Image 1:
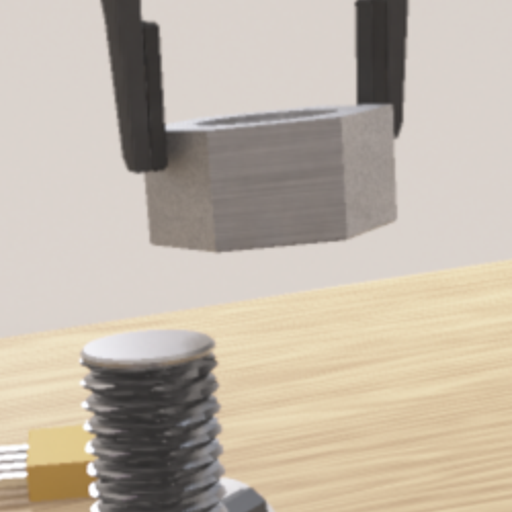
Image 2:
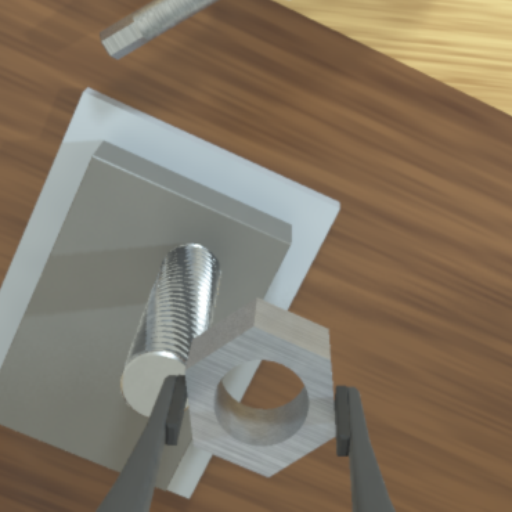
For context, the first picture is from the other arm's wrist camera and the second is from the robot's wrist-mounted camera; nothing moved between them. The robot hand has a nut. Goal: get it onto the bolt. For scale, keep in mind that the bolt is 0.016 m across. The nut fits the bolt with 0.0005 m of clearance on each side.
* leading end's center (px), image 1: (273, 233)
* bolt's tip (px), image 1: (147, 343)
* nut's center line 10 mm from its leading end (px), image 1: (267, 148)
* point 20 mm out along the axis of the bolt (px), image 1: (134, 164)
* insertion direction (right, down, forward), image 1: [0.09, 0.94, 0.33]
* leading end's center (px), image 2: (264, 369)
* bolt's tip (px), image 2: (158, 386)
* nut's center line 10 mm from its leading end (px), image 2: (262, 394)
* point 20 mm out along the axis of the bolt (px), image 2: (142, 442)
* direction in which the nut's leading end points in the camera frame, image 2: [-0.01, -0.26, 0.97]
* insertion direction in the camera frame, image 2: [-0.01, -0.30, 0.95]
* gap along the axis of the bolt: 8.4 mm
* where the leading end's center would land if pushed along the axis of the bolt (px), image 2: (265, 348)
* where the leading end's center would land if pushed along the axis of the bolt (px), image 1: (276, 302)
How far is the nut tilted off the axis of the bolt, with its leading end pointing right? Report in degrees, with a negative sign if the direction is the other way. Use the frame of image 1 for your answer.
0.8
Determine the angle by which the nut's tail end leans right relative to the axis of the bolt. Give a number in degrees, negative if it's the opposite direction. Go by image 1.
-0.8
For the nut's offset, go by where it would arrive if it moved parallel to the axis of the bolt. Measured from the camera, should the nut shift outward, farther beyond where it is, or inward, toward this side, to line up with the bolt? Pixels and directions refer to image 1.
Inward
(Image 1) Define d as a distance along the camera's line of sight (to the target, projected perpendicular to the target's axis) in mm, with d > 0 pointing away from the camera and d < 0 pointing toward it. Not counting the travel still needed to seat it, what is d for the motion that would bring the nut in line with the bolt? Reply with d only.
-17.6
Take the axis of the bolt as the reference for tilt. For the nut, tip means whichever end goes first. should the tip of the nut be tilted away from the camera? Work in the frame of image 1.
yes
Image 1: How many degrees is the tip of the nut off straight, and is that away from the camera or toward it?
2.2°, toward the camera
